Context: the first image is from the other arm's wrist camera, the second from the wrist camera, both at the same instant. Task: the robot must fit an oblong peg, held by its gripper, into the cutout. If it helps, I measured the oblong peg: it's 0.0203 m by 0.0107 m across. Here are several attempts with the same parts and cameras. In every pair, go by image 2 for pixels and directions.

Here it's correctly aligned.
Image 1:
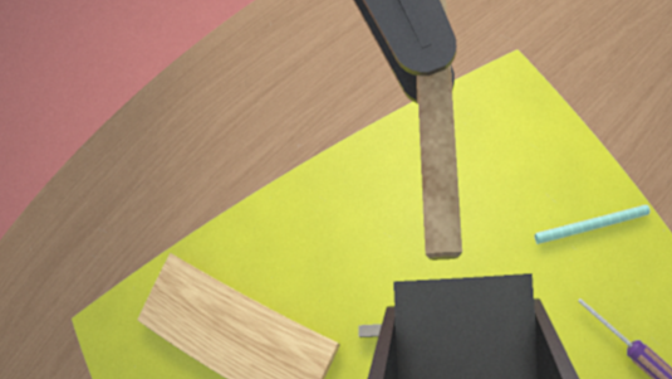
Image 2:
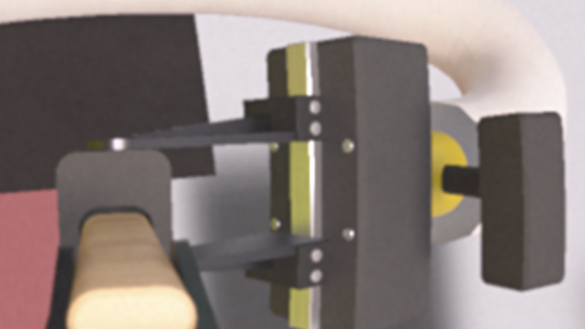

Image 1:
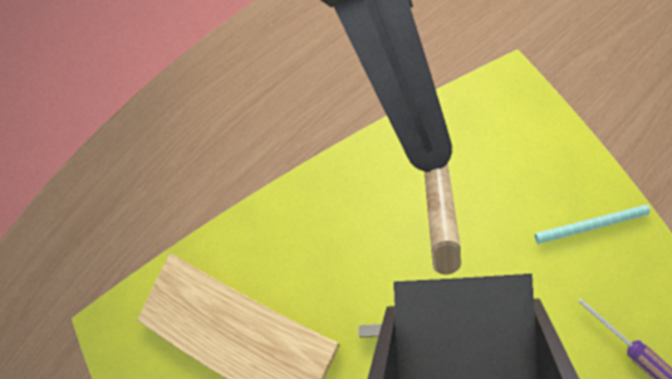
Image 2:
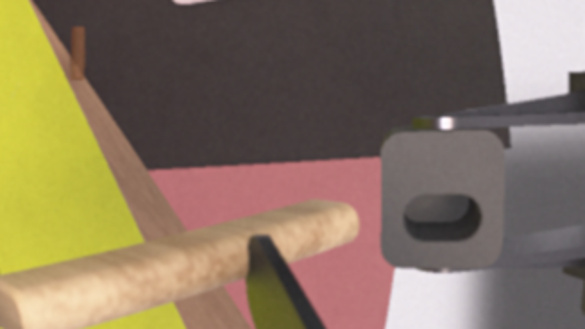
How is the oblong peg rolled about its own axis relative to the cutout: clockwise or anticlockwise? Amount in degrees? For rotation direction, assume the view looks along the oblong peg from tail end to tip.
0 degrees
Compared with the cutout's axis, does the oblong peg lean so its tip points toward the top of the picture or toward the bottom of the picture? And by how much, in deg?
4 degrees up
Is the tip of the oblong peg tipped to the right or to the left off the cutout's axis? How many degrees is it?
33 degrees right
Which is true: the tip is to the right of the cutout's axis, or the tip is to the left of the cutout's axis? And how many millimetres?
31.1 mm left
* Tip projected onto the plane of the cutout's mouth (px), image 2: (333, 215)

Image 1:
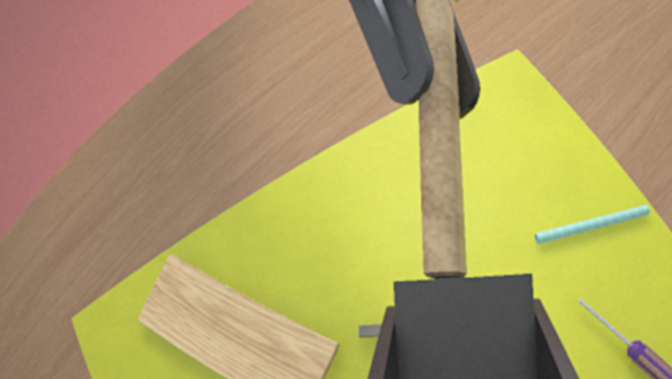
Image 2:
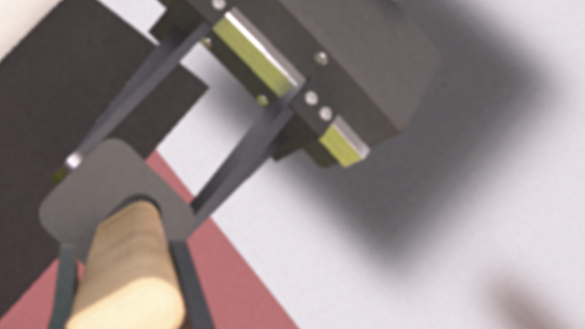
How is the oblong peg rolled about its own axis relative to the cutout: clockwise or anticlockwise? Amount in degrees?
14 degrees clockwise
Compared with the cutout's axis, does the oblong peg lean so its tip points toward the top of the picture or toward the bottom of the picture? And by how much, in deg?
1 degree up
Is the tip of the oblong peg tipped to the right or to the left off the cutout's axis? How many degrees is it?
2 degrees right
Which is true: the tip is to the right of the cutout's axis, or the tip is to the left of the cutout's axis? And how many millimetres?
0.3 mm left
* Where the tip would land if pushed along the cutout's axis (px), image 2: (127, 226)

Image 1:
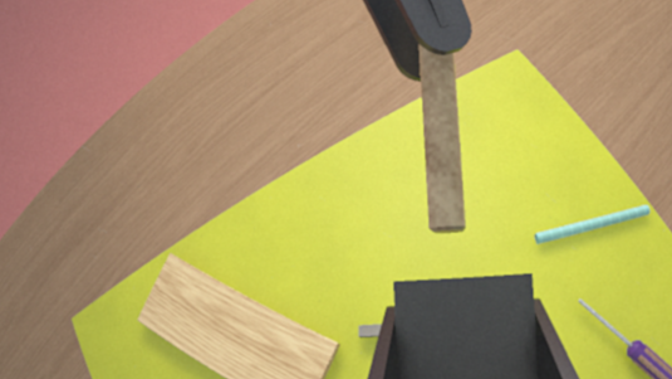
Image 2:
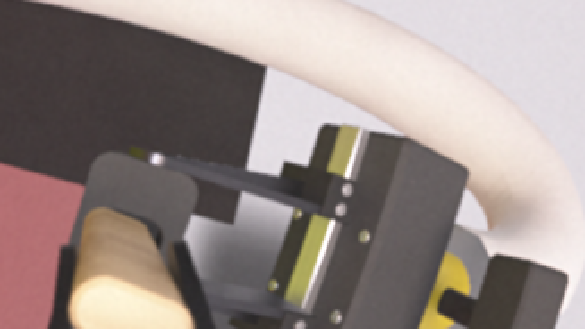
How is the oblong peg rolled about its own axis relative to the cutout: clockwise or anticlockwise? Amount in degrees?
5 degrees clockwise
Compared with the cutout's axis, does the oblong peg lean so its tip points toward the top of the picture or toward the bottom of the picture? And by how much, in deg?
1 degree up
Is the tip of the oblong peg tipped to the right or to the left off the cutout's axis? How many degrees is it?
3 degrees left
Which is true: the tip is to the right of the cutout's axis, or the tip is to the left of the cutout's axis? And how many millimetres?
3.3 mm left
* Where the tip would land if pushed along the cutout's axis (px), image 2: (118, 225)
